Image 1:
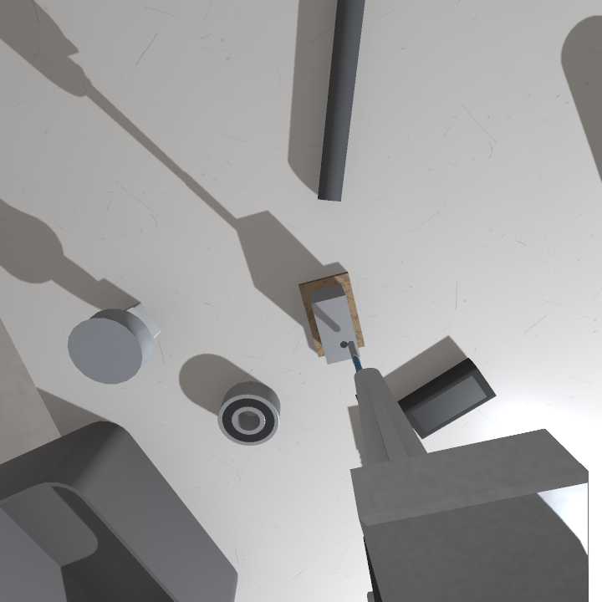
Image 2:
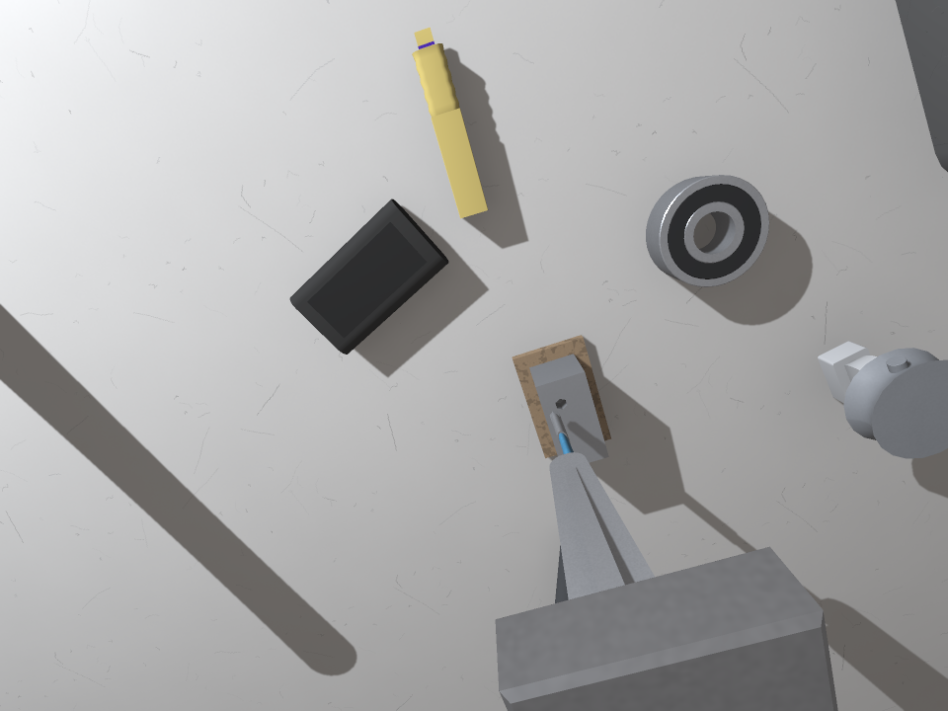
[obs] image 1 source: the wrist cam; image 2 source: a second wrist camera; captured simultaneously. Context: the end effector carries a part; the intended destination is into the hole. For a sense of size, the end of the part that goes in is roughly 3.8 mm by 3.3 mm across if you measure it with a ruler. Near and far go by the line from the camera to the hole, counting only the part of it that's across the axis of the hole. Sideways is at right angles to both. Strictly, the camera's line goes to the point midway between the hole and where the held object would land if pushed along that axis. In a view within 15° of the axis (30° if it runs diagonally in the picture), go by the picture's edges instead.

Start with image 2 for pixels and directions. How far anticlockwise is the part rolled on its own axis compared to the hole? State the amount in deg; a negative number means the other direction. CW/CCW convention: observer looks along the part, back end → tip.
7.1
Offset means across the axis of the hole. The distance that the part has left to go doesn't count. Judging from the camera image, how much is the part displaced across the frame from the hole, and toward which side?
4 mm toward the left
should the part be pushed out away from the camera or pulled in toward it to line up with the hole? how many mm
pulled in toward the camera, 1 mm
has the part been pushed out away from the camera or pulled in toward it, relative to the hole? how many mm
pushed out away from the camera, 1 mm
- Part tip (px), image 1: (350, 343)
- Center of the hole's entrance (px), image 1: (343, 344)
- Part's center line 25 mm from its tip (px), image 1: (358, 368)
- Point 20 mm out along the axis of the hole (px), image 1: (349, 363)
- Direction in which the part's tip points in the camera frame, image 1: [0.00, -0.31, 0.95]
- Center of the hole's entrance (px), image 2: (561, 404)
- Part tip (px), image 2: (554, 415)
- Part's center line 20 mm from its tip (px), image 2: (564, 442)
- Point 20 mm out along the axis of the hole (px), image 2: (571, 429)
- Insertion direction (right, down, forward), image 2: [0.00, -0.31, 0.95]
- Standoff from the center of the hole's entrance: 0.004 m
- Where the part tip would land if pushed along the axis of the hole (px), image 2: (553, 410)
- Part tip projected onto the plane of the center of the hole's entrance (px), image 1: (349, 340)
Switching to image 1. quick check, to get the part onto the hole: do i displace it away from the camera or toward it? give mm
away from the camera, 1 mm
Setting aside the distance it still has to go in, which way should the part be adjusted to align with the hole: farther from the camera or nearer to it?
Farther
